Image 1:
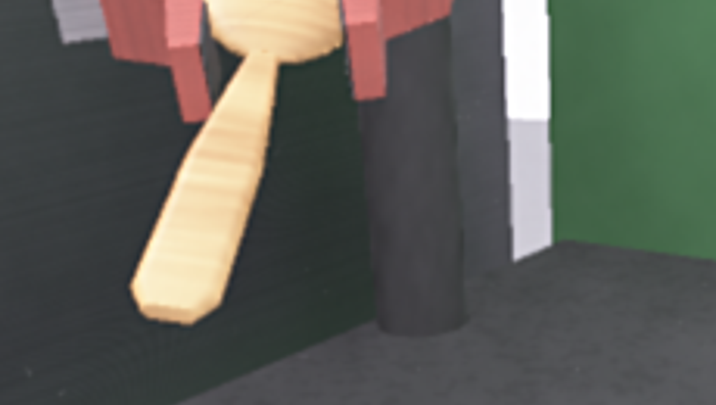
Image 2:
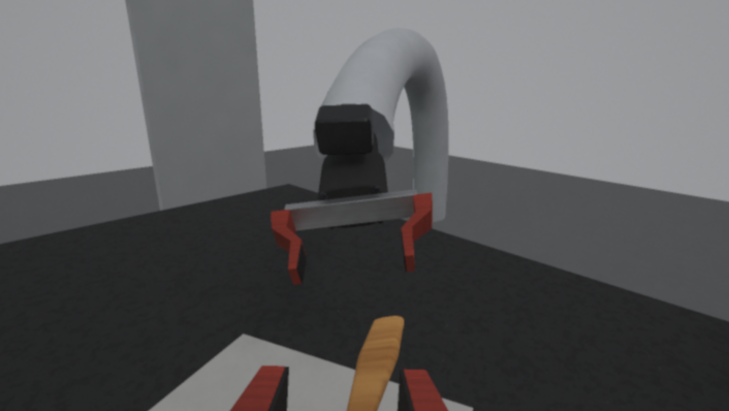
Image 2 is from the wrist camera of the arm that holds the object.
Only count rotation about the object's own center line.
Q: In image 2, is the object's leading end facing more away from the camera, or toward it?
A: away
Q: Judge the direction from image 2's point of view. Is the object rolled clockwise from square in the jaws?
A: no
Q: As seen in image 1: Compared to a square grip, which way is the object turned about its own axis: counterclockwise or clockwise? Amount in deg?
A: 12° clockwise
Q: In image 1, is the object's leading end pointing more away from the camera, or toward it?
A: toward
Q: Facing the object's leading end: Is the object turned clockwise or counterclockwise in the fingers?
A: clockwise
